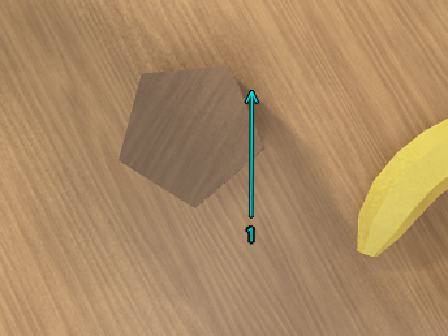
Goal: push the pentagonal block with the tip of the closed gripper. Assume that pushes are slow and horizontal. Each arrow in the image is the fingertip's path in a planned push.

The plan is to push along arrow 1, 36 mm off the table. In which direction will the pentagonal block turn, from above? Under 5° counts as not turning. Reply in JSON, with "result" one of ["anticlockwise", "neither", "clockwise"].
{"result": "anticlockwise"}
